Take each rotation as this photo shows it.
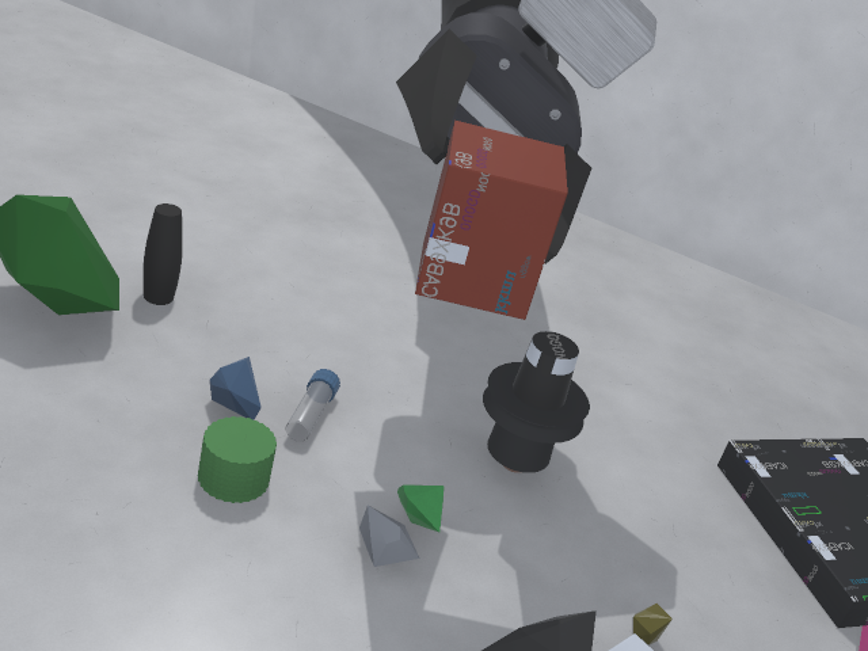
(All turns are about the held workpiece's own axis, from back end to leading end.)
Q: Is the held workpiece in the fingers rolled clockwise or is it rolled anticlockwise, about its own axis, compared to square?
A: Anticlockwise
